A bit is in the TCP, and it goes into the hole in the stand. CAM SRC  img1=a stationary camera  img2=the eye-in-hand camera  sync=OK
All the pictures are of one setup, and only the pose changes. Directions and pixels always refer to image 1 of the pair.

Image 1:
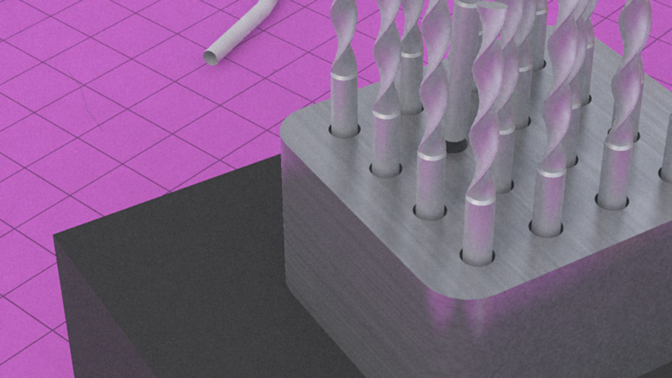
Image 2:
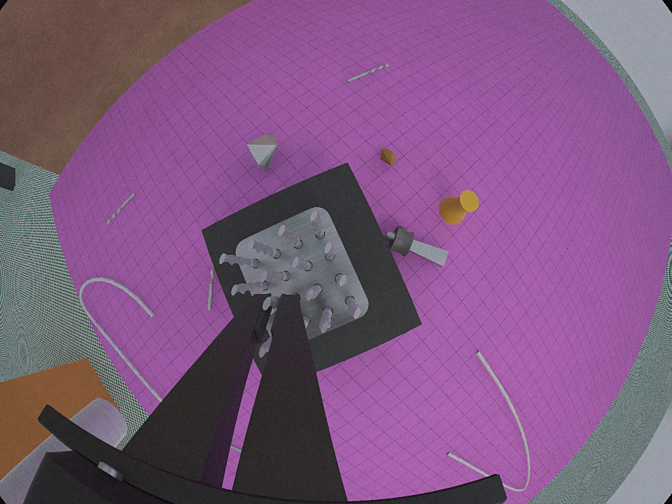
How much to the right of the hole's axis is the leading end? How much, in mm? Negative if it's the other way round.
0.0

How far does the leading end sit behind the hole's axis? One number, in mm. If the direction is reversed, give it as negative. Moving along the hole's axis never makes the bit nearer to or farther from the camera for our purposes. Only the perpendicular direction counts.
0.1

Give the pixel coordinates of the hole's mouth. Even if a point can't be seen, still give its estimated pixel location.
[451, 143]

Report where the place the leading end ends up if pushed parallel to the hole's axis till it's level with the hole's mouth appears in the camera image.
[451, 143]

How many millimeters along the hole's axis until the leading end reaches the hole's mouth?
1.5 mm

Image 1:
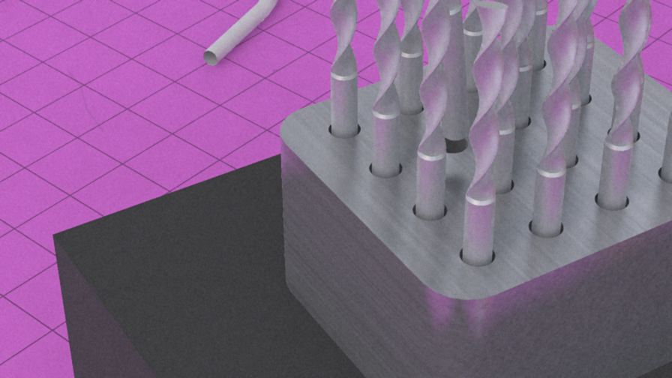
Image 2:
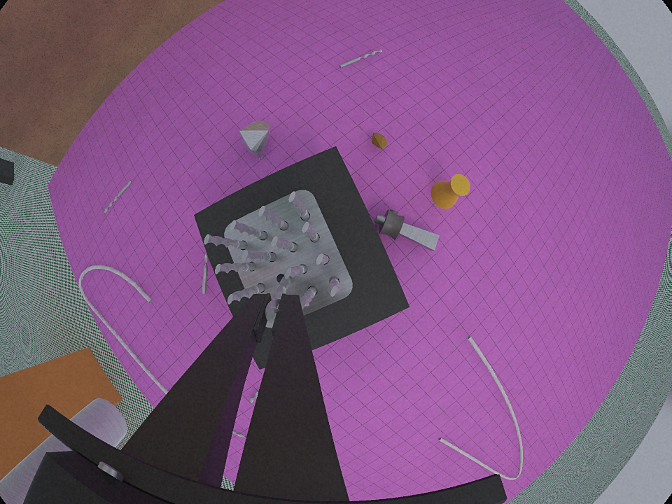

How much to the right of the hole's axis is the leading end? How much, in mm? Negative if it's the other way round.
0.6

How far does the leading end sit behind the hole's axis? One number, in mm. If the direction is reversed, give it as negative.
-3.7

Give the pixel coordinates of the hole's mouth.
[451, 143]

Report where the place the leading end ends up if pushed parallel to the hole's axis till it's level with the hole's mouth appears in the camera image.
[454, 156]

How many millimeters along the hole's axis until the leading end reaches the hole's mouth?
4.9 mm

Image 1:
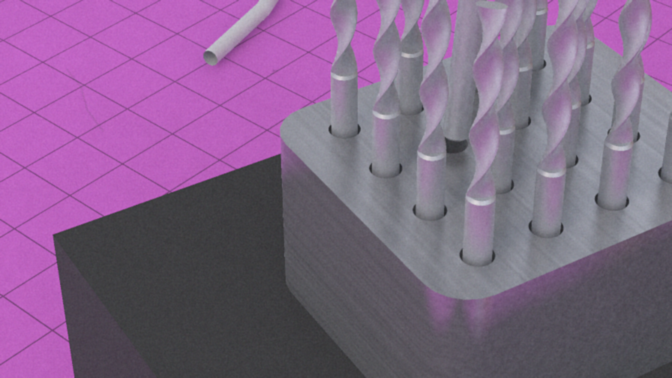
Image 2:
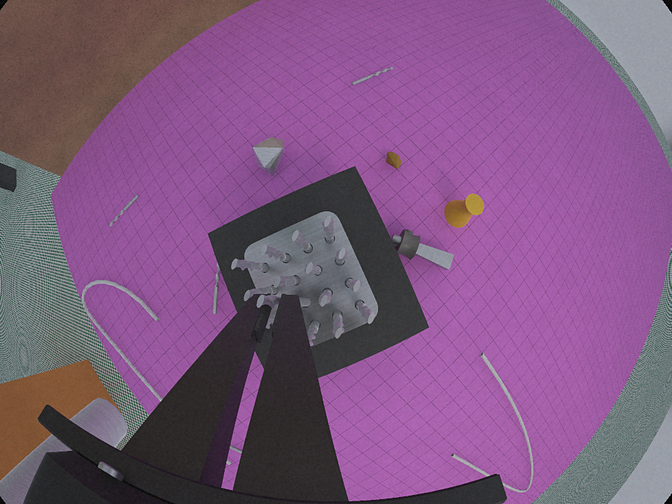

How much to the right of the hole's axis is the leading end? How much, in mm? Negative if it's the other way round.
0.6

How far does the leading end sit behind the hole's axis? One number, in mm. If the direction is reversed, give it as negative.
-0.9

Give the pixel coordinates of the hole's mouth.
[451, 143]

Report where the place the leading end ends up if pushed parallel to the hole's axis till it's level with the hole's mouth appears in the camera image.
[455, 147]

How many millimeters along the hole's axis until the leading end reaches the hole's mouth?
2.2 mm

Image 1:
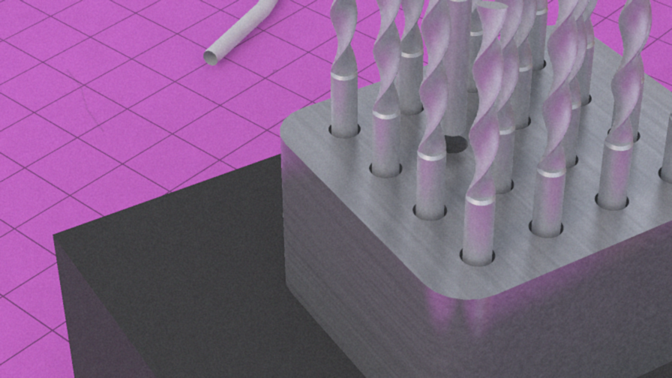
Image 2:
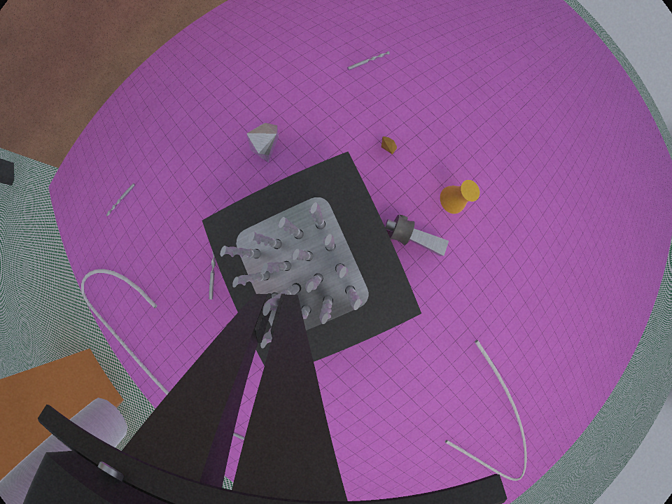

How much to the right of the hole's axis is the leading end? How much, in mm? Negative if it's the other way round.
0.0

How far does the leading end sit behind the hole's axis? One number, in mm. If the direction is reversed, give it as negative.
0.0

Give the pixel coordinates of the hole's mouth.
[451, 143]

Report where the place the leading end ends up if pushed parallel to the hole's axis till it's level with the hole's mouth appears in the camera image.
[451, 143]

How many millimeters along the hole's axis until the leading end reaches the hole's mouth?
2.8 mm

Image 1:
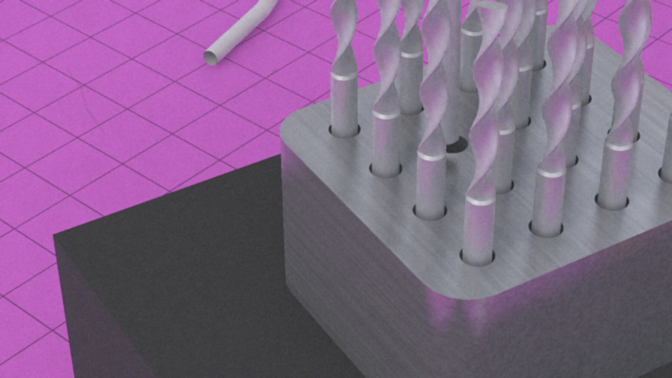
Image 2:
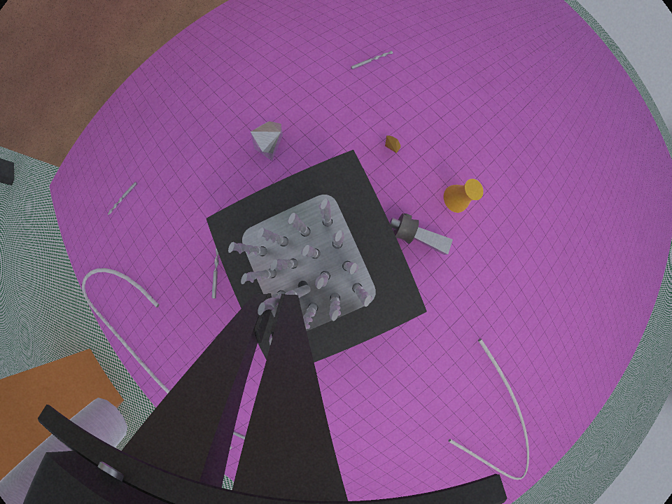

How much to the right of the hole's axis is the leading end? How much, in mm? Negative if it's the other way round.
-1.1

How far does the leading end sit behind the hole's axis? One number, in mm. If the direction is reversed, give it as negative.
-2.5

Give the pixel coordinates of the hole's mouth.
[451, 143]

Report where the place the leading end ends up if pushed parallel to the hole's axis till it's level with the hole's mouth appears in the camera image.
[444, 152]

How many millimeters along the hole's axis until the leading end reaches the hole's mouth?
2.6 mm
